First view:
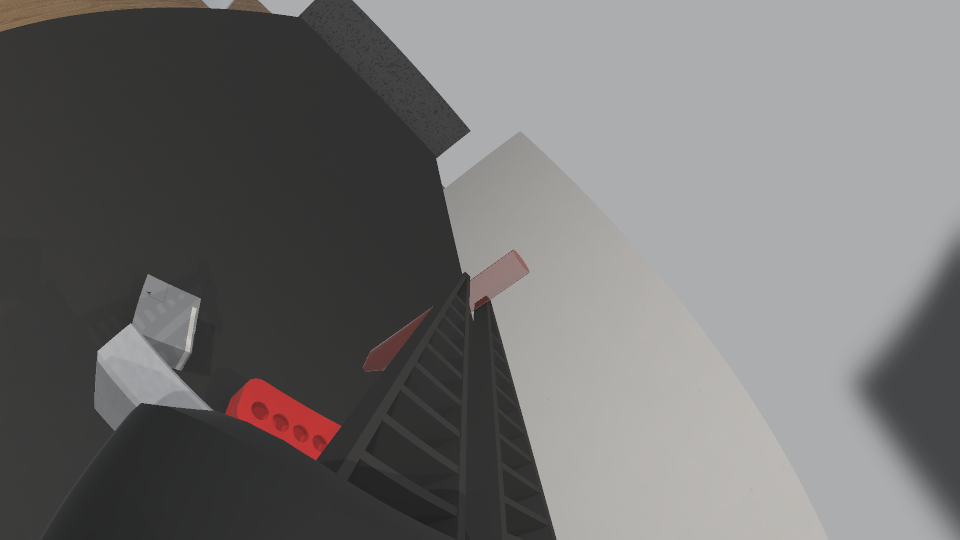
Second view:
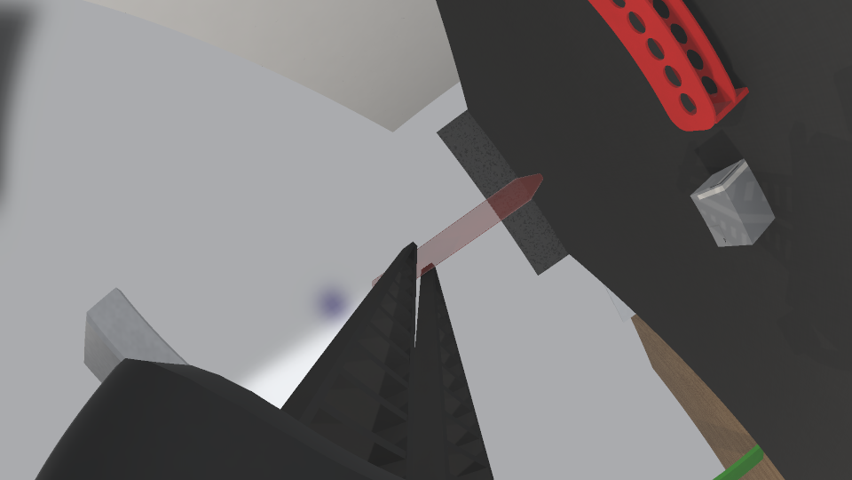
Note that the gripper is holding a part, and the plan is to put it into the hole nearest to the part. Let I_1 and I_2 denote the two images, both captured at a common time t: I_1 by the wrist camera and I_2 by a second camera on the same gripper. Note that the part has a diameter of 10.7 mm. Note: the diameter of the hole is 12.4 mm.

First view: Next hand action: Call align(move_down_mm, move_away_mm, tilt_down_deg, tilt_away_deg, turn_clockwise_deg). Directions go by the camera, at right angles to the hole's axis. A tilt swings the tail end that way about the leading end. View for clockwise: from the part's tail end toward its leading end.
align(-1.4, 3.5, 0, 0, 0)
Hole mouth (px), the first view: x=280, y=422
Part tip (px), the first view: x=364, y=368
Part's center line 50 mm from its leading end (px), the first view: x=444, y=314
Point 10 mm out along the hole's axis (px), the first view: x=287, y=417
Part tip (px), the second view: x=541, y=176
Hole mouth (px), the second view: x=672, y=76
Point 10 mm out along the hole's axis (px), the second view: x=660, y=85
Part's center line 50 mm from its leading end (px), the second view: x=445, y=243
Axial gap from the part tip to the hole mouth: 90 mm
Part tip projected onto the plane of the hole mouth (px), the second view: x=677, y=76
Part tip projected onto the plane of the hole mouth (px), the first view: x=278, y=426
